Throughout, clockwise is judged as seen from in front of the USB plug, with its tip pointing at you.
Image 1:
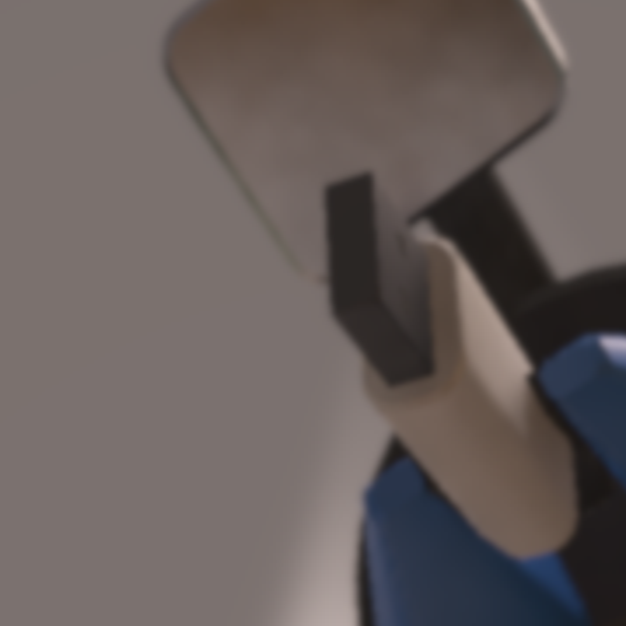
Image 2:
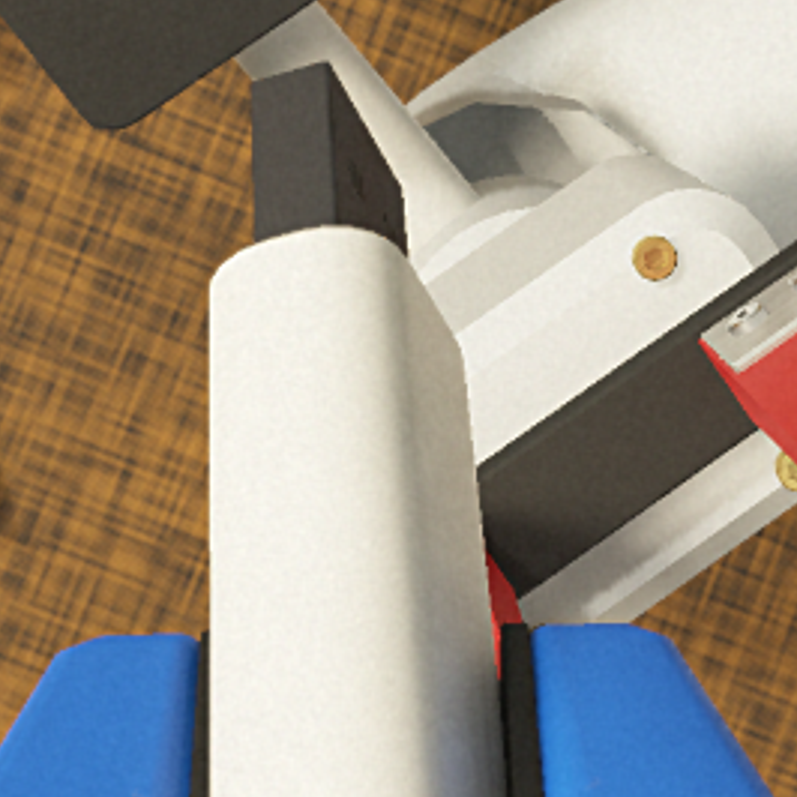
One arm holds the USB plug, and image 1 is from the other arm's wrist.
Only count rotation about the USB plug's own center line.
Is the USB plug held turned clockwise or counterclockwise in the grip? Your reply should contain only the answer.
clockwise
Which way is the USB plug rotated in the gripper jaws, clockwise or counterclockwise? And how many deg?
clockwise, 20°
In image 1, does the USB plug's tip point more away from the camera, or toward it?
toward
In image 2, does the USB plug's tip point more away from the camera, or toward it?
away
